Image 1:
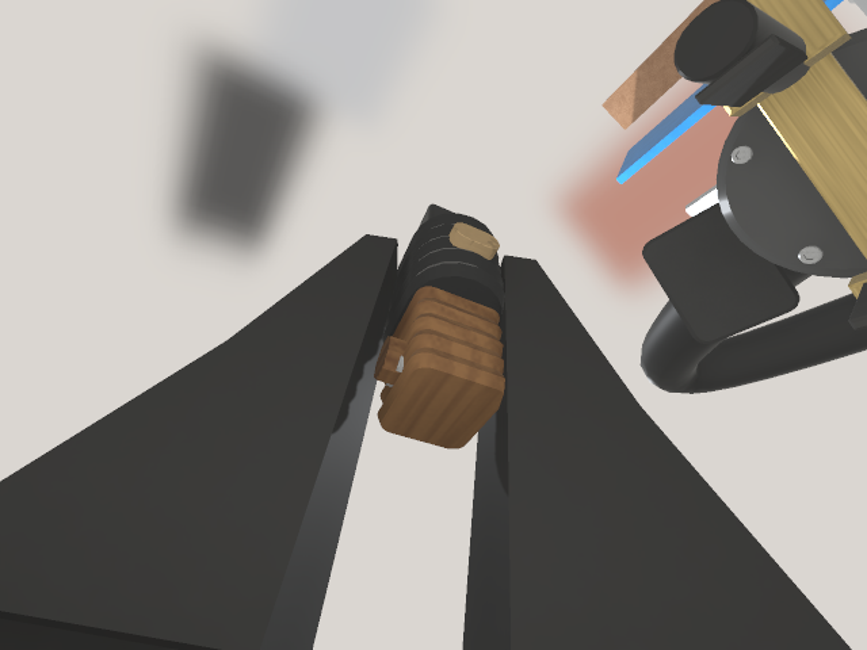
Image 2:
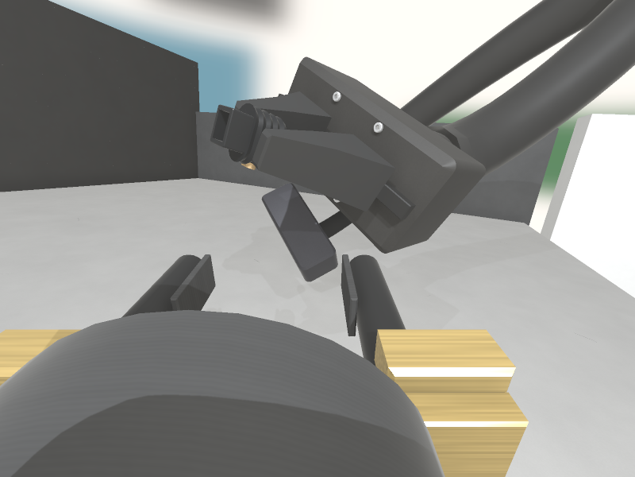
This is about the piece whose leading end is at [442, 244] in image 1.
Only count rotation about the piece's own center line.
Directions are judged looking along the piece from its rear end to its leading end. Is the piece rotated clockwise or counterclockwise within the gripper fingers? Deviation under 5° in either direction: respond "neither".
clockwise

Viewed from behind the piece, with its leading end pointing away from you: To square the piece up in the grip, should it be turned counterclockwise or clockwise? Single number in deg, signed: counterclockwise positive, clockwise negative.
+18
